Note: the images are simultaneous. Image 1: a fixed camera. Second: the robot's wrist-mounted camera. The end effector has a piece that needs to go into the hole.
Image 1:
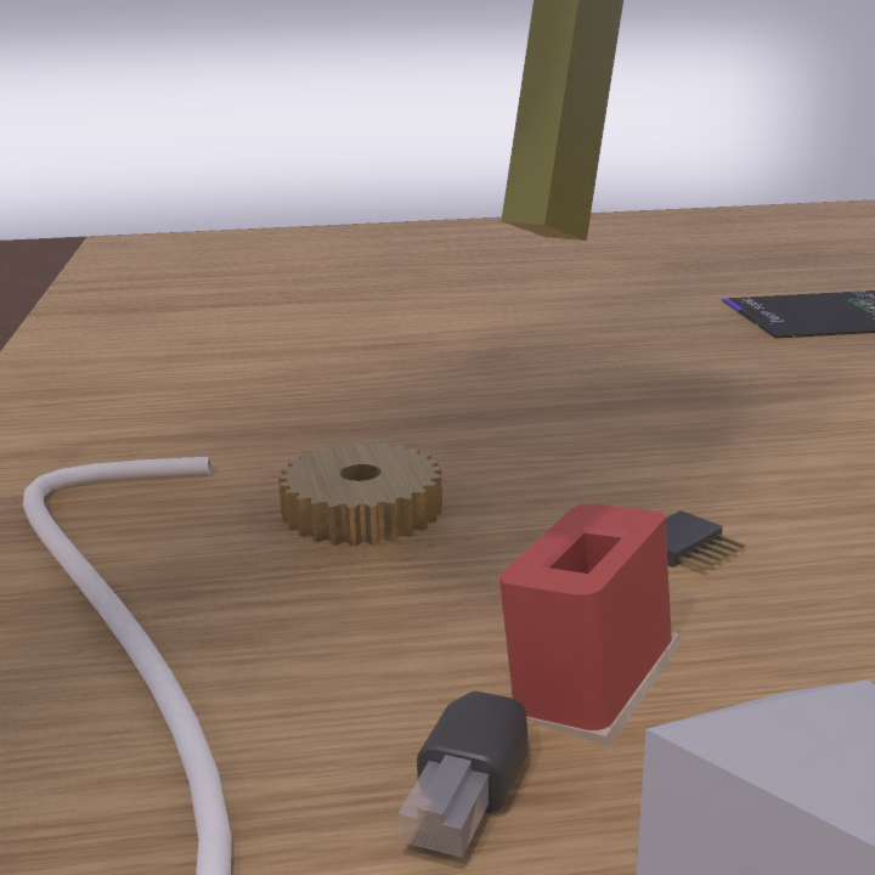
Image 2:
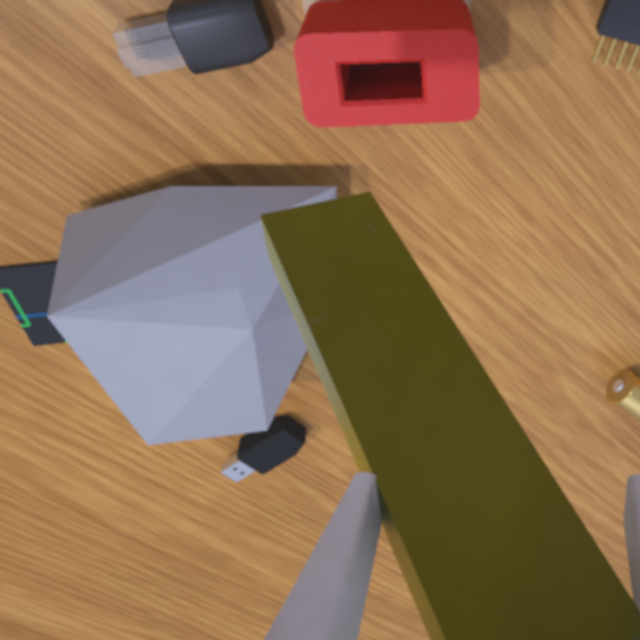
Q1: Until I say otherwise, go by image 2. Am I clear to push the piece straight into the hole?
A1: No. Tilt the piece's back end 19.9 deg left, pivoting on its tip. Shift the piece 8.8 mm right and 3.6 mm closer to the camera. Then slide it straight in.
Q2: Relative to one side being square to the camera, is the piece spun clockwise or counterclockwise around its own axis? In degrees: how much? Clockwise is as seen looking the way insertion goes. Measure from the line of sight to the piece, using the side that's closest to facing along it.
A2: 15.9 deg clockwise
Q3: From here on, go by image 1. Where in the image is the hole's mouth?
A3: (585, 549)
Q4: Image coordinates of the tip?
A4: (545, 231)
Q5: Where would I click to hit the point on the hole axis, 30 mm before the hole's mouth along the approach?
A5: (574, 414)
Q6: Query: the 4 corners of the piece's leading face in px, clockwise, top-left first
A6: (500, 221), (544, 224), (586, 240), (545, 237)
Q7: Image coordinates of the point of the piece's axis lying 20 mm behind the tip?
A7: (561, 121)
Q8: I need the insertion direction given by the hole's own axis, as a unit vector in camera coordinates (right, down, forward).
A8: [0.12, 0.94, 0.32]
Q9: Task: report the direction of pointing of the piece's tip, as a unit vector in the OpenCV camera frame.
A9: [-0.14, 0.99, 0.09]
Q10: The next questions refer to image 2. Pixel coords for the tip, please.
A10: (319, 224)
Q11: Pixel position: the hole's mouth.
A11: (382, 82)
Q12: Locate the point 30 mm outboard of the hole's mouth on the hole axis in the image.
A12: (379, 129)
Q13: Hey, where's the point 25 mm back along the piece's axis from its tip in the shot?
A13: (364, 308)
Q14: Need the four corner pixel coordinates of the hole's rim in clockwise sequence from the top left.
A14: (339, 65), (421, 62), (423, 99), (344, 102)
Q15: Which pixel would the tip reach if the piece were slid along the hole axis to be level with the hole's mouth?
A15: (343, 90)
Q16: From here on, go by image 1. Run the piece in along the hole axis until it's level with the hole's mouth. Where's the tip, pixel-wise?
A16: (573, 568)
